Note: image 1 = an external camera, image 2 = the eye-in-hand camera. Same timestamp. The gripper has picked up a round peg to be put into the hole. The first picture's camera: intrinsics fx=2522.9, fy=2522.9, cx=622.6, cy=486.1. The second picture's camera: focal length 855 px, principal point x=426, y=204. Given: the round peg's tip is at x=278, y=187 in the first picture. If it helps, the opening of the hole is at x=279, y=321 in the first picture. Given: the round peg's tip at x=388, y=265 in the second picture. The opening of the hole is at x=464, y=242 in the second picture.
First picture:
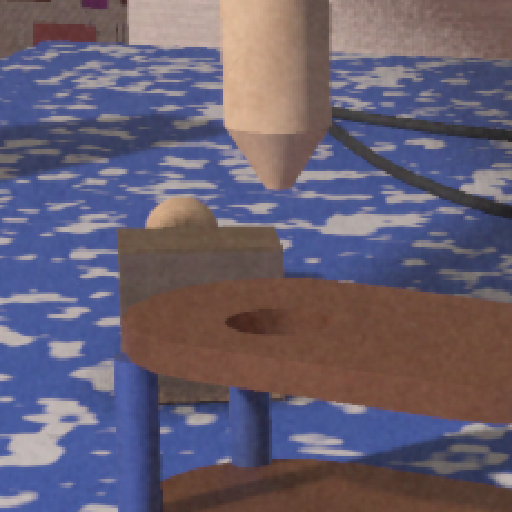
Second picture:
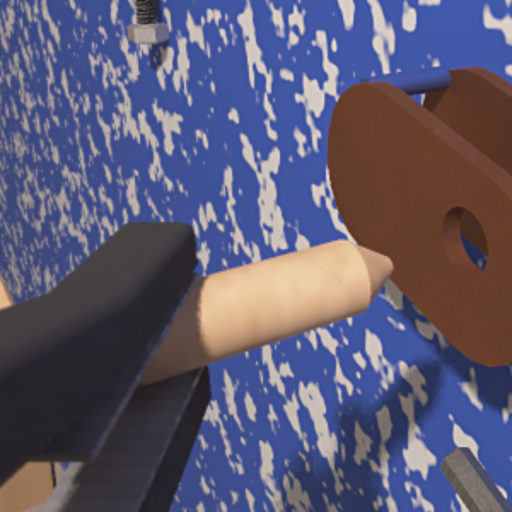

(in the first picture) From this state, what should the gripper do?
It's lined up and straight, so push it straight in.
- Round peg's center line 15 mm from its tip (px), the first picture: x=276, y=52
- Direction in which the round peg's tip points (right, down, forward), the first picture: [-0.02, 0.95, 0.31]
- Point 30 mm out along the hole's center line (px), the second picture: x=306, y=289
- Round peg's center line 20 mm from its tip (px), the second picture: x=273, y=299
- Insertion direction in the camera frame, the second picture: [0.80, -0.21, 0.56]
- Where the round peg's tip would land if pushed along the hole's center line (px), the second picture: x=463, y=242
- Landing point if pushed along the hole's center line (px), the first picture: x=280, y=321

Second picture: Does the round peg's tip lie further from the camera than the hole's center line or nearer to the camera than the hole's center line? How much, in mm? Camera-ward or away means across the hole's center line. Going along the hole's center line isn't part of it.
0.2 mm further
